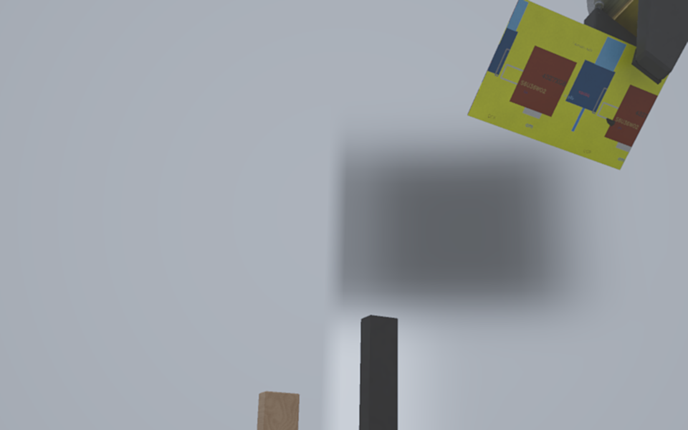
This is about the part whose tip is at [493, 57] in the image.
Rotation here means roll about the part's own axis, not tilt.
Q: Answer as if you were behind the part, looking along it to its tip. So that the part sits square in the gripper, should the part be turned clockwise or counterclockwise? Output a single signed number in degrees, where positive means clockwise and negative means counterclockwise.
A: -32
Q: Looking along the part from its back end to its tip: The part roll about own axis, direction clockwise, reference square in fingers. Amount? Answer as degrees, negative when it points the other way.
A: 32
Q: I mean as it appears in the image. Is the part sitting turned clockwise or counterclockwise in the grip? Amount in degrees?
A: counterclockwise, 32°
